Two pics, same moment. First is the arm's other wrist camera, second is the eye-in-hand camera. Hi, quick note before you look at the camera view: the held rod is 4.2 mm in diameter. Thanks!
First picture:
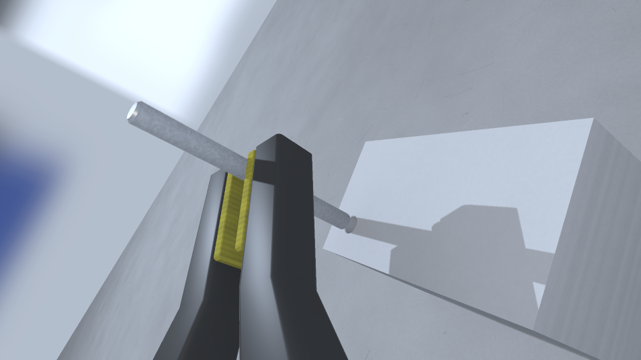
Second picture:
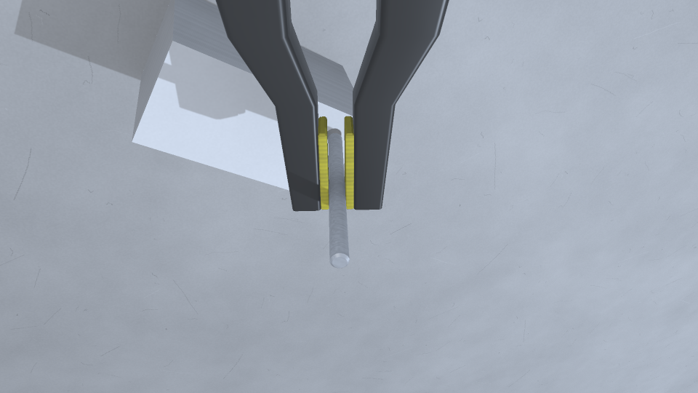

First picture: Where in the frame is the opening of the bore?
[350, 224]

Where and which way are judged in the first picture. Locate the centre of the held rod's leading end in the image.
[345, 221]

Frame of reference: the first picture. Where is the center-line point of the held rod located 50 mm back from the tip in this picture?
[158, 124]

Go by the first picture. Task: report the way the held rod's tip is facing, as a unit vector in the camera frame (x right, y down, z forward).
[0.68, 0.41, 0.61]

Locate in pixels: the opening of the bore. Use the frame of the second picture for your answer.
[333, 135]

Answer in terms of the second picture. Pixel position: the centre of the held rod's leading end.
[335, 138]

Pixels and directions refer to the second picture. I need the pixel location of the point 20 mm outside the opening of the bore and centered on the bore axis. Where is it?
[349, 175]

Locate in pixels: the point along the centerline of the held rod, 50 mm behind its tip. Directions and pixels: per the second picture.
[339, 248]

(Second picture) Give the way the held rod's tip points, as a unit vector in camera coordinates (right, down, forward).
[-0.04, -0.57, 0.82]

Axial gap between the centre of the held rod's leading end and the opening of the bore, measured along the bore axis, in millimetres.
1.8 mm

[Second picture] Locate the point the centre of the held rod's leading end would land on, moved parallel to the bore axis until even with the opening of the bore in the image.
[333, 135]

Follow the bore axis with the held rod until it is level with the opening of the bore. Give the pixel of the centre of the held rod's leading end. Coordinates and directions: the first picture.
[350, 224]

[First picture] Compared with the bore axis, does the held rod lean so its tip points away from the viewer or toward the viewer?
Away

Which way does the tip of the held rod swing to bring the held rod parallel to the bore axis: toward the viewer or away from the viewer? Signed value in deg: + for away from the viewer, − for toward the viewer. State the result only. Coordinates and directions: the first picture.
-12.7

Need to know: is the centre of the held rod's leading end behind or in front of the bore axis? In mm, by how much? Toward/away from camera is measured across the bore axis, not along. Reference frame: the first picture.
0.0 mm

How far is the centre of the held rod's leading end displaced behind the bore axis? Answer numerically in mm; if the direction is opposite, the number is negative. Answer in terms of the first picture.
0.0

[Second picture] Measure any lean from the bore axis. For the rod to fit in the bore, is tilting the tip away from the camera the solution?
No

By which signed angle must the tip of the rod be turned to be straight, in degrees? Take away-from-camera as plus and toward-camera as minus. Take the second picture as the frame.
-9.4°
